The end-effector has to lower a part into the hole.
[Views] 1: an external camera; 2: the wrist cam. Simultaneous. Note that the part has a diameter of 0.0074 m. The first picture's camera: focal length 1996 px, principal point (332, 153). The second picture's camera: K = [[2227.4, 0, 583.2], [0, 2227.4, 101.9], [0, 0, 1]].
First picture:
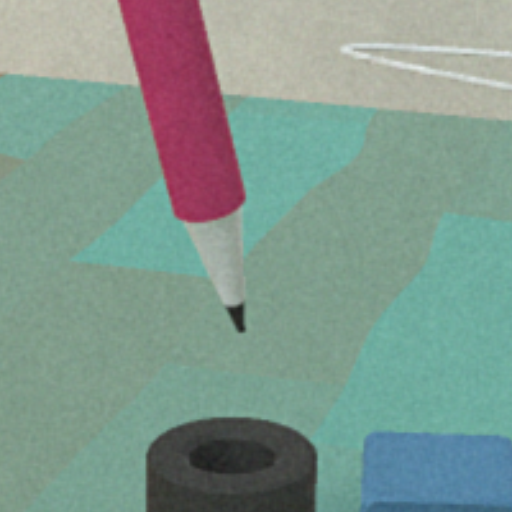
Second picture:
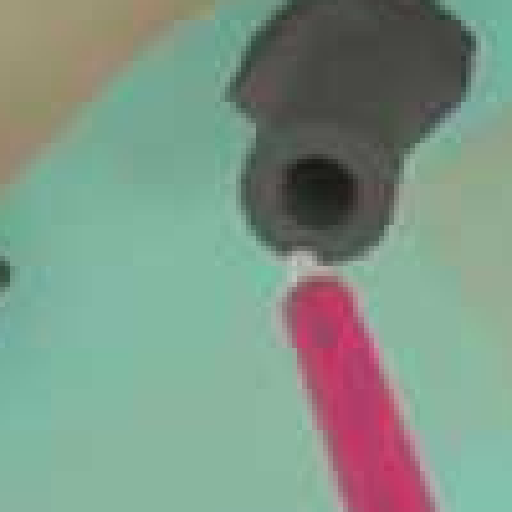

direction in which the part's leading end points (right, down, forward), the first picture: [0.19, 0.87, 0.46]
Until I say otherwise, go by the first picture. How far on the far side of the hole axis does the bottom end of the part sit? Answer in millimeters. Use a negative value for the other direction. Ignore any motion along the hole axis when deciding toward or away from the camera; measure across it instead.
0
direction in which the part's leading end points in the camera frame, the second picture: [-0.27, -0.36, 0.89]
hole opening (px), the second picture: (316, 196)
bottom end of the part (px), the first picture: (241, 331)
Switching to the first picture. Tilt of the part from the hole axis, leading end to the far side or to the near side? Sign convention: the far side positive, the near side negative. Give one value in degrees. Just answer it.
+10.2
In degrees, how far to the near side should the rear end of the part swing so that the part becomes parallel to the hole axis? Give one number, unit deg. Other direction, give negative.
-10.2
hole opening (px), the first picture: (232, 451)
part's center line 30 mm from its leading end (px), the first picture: (176, 70)
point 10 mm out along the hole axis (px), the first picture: (233, 362)
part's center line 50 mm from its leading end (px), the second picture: (381, 484)
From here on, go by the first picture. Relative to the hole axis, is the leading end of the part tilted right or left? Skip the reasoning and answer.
right
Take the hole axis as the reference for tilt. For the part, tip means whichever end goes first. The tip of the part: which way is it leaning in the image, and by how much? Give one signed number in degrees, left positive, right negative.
-12.6°
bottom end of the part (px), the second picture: (295, 244)
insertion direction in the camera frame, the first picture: [-0.02, 0.96, 0.29]
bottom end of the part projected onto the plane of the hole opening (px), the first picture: (240, 451)
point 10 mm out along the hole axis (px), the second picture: (305, 235)
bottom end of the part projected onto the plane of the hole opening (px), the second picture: (311, 191)
